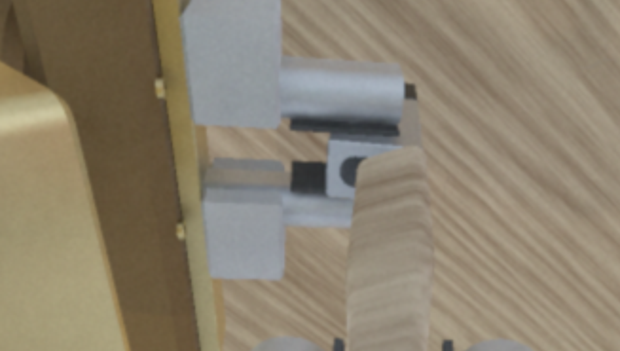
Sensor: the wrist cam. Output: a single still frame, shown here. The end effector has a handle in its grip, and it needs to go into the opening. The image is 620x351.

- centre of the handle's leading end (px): (392, 159)
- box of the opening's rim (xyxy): [339, 155, 407, 191]
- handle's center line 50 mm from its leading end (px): (389, 276)
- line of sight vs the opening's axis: 23 degrees
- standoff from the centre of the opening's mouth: 9.4 mm
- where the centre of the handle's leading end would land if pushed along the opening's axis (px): (391, 144)
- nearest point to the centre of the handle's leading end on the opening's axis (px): (373, 190)

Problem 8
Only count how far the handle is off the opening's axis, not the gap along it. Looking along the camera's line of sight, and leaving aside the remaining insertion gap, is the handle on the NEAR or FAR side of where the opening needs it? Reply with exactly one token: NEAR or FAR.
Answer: NEAR

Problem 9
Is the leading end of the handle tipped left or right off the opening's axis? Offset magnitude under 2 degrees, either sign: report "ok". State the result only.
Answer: ok

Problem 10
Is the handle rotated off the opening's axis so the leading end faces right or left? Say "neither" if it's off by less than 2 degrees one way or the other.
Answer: neither

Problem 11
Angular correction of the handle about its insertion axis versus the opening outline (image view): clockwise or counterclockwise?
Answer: clockwise

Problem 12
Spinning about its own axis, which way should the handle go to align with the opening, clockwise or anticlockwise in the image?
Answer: It should go clockwise.

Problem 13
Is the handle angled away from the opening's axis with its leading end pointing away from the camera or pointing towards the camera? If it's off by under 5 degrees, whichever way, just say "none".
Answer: none
